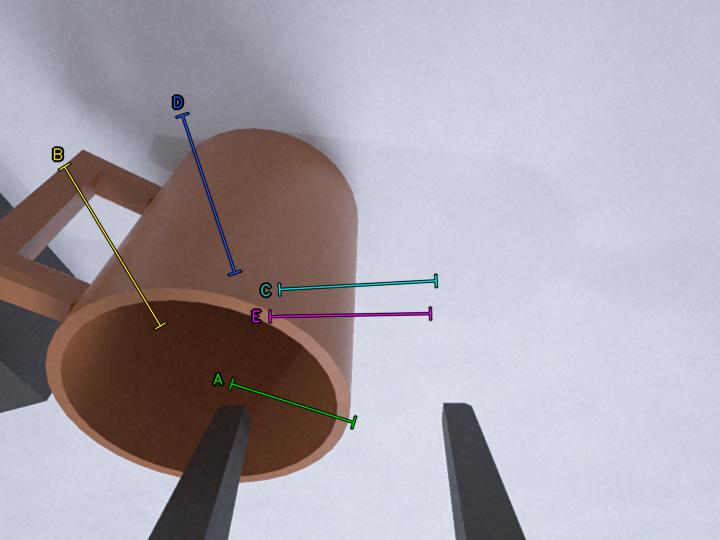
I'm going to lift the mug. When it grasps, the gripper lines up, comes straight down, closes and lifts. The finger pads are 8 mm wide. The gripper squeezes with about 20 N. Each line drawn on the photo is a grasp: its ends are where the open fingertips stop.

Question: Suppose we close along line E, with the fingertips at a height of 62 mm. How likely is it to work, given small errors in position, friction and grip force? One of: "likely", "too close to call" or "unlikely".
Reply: likely
